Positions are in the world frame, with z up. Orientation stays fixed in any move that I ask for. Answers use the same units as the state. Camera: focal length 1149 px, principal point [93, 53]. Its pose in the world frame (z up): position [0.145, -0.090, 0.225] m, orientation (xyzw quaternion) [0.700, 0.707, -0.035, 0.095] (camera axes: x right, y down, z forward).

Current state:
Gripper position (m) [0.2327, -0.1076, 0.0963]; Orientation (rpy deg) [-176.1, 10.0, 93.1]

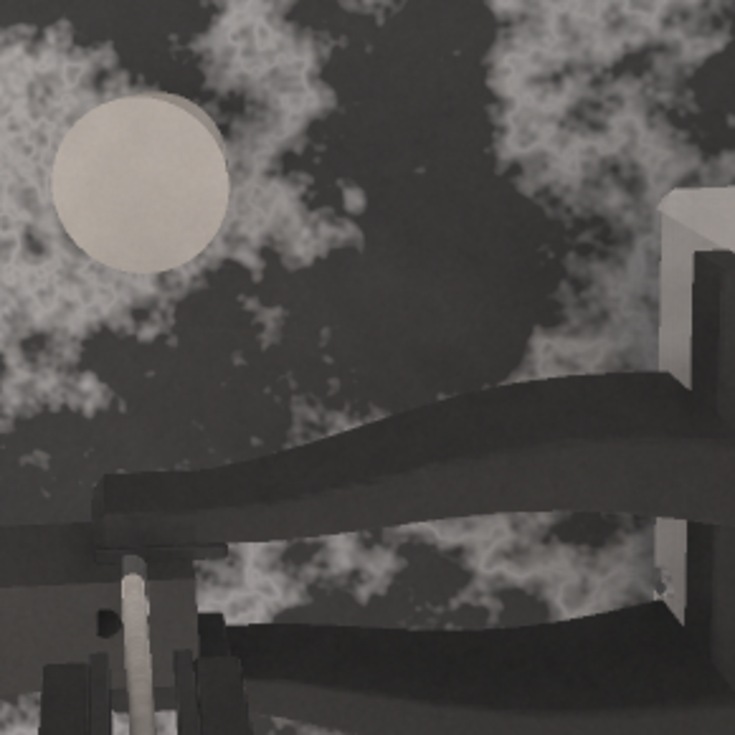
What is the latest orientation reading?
[-176.1, 10.0, 93.1]

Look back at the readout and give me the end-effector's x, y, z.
[0.2327, -0.1076, 0.0963]

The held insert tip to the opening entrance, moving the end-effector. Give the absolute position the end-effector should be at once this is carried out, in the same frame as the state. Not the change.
[0.2414, -0.1113, 0.0963]
